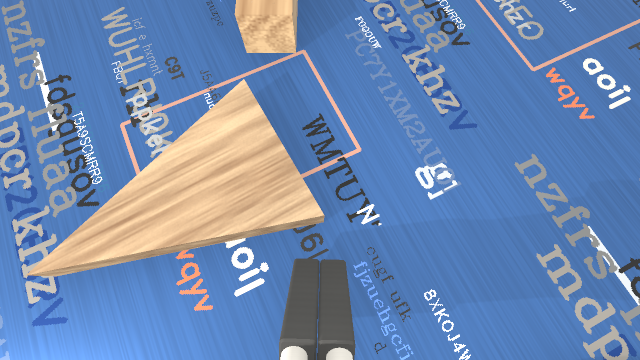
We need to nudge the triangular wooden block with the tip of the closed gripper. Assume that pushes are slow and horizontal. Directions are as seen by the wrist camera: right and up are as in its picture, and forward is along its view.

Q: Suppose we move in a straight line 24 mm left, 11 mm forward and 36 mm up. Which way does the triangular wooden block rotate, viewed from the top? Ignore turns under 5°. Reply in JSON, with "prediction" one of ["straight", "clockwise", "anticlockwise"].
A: {"prediction": "anticlockwise"}
